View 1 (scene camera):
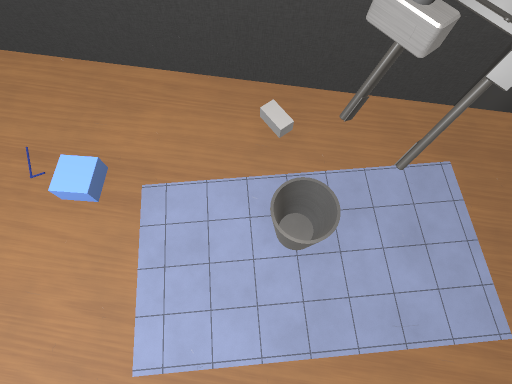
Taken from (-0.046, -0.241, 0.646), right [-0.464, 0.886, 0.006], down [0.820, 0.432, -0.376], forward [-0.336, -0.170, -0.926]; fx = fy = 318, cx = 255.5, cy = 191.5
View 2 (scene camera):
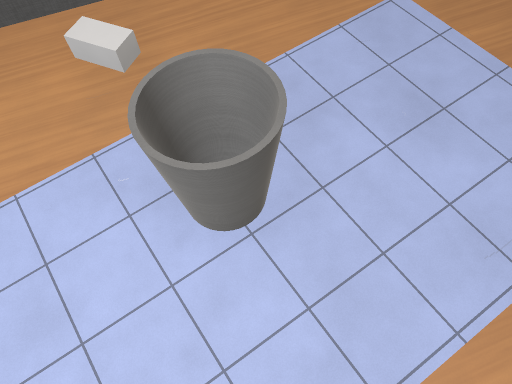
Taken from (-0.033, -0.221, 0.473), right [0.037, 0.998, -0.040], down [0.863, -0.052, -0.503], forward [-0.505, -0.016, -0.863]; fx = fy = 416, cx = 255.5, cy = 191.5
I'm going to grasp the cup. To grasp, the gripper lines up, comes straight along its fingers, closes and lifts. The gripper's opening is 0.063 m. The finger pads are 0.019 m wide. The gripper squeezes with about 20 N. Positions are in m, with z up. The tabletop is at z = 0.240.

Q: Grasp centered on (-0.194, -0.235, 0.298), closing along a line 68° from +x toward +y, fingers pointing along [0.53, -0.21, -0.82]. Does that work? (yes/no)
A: no
